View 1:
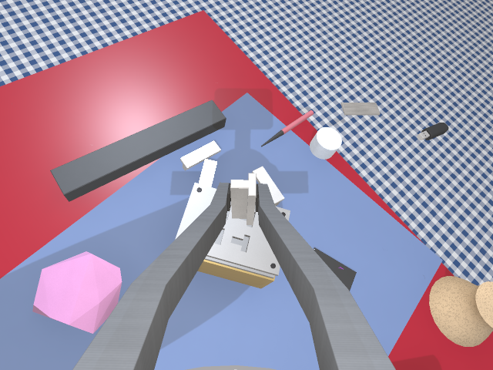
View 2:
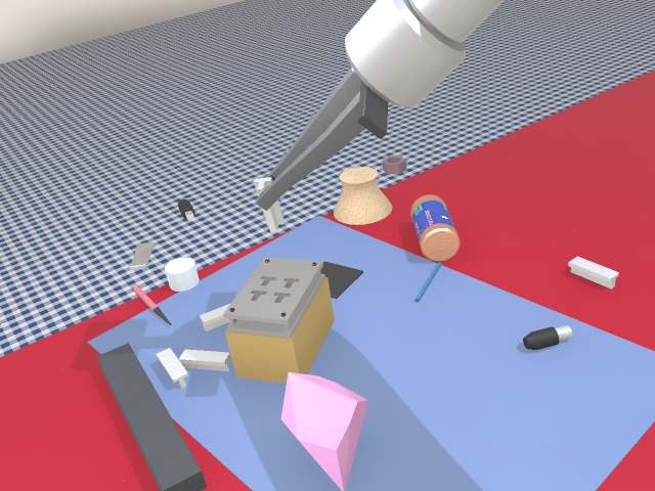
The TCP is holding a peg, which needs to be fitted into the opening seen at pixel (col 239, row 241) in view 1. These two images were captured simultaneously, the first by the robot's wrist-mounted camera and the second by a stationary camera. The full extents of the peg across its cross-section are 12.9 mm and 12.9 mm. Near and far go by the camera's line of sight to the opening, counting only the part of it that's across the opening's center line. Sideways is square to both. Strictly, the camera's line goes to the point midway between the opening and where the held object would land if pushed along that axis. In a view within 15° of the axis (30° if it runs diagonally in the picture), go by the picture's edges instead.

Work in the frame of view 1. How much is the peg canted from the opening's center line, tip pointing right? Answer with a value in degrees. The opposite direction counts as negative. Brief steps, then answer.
Tip at (242, 215)
30 mm back along its center line: (243, 193)
If it were straight, that would be at (252, 196)
The difference has a component of 9.5 px left
At about 1.88 px/mm, that's 9.5 / 1.88 = 5.1 mm
Its rear end leans asin(5.1 / 30) = 10° that way, so its tip points right
Answer: 10
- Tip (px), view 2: (275, 227)
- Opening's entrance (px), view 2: (289, 283)
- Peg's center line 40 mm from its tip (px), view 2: (262, 184)
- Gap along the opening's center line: 56.4 mm
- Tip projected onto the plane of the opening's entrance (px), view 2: (287, 288)
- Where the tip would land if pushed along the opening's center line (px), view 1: (229, 239)
